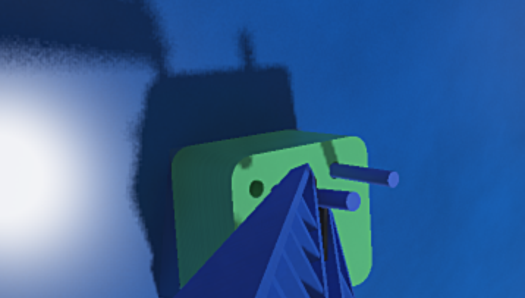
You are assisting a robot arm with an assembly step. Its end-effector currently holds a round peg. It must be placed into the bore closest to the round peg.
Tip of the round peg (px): [277, 192]
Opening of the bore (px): [256, 188]
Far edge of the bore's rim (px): [263, 190]
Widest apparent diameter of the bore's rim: 18 px
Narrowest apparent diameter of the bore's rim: 14 px
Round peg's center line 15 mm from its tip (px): [313, 197]
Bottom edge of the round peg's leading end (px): [275, 201]
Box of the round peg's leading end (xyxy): [270, 184, 283, 201]
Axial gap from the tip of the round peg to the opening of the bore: 8.7 mm
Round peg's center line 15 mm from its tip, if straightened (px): [315, 201]
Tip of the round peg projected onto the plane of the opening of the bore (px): [256, 188]

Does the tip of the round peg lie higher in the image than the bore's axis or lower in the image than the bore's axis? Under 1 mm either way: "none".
none

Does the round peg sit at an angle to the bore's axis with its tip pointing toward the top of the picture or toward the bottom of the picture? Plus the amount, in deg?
Down, 3°

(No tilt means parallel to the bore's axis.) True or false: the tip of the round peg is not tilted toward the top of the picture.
True

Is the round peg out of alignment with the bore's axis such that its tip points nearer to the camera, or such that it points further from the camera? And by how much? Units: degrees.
Further, 3°

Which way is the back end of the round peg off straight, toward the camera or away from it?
Toward the camera, by 3°.
